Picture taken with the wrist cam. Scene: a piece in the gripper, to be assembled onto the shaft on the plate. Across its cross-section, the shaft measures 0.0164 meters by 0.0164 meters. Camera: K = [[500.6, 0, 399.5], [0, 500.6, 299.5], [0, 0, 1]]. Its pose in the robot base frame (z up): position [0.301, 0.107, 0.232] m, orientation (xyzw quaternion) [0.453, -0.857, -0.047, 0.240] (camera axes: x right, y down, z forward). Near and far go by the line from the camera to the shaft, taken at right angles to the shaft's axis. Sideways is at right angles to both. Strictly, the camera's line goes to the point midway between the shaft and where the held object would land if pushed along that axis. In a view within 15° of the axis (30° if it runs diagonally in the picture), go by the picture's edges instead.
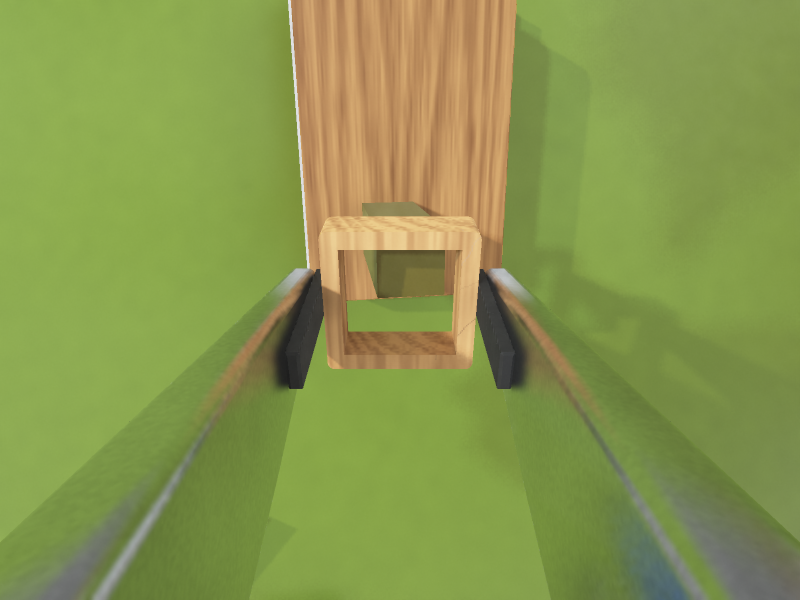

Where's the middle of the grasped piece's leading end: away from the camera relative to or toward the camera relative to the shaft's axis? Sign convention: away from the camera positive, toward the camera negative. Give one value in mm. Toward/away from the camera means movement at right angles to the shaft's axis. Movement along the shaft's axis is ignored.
1.6

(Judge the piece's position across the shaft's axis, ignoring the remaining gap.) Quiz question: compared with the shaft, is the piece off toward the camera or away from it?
Away from it

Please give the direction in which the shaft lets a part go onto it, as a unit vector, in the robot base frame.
[-0.12, -0.20, -0.97]

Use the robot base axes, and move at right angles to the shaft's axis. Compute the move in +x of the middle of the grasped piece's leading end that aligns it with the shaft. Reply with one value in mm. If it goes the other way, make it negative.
1.5

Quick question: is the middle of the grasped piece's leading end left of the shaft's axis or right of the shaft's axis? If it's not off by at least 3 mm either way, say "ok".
left

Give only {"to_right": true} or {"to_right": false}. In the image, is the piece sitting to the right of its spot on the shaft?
{"to_right": false}

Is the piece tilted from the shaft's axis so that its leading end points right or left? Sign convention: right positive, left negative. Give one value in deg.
11

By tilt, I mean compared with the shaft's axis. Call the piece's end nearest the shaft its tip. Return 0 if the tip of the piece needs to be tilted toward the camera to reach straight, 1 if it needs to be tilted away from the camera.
1

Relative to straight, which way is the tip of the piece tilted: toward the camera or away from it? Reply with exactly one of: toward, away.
toward

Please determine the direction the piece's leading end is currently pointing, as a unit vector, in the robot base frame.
[-0.07, -0.39, -0.92]
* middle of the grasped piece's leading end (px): (400, 284)
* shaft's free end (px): (411, 263)
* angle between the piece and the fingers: 0°
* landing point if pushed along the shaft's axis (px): (397, 279)
